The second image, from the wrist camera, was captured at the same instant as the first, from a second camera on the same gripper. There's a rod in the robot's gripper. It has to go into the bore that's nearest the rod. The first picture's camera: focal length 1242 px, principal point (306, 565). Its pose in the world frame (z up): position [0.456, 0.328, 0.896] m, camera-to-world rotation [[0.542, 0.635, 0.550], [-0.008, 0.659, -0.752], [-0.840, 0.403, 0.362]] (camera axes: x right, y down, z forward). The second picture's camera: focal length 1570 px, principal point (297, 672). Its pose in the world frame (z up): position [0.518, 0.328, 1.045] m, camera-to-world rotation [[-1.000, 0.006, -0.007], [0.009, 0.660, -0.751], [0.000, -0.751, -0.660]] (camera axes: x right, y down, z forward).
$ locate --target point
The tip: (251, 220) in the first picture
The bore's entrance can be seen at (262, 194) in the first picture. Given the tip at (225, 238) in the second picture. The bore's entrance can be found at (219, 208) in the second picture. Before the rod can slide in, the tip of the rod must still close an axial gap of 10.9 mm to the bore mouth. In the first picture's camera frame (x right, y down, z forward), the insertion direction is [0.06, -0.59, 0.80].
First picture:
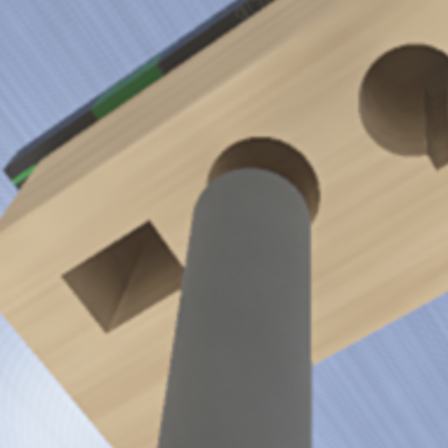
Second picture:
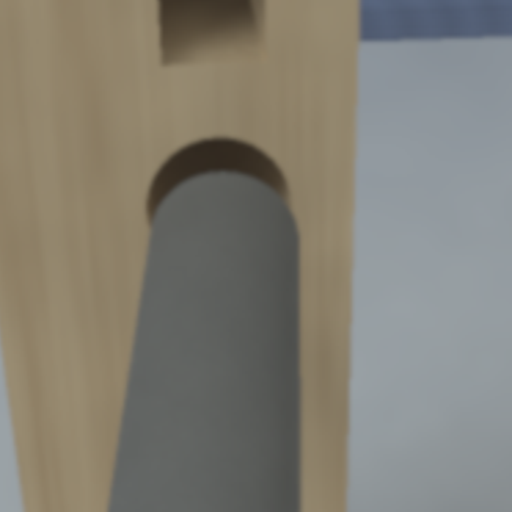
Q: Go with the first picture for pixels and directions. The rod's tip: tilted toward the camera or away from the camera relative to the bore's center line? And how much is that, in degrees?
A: toward, 4°
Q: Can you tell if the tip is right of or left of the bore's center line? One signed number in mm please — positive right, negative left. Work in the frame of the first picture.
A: -0.7
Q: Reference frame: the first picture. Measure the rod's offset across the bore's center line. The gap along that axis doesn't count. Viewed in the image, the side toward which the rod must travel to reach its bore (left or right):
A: Right
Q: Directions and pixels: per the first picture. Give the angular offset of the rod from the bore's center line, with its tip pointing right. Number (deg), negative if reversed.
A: -5
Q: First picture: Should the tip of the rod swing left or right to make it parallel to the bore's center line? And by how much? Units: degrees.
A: right, 5°
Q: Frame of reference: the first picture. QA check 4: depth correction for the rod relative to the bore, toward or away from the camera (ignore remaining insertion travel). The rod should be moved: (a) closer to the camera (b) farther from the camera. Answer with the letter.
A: a
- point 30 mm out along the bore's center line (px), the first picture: (244, 265)
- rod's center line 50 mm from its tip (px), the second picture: (209, 459)
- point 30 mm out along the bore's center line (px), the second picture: (237, 318)
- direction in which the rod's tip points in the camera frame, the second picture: [0.00, -0.66, 0.75]
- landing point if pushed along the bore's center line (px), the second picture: (219, 201)
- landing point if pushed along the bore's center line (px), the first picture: (258, 197)
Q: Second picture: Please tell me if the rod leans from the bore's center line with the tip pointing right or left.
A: right
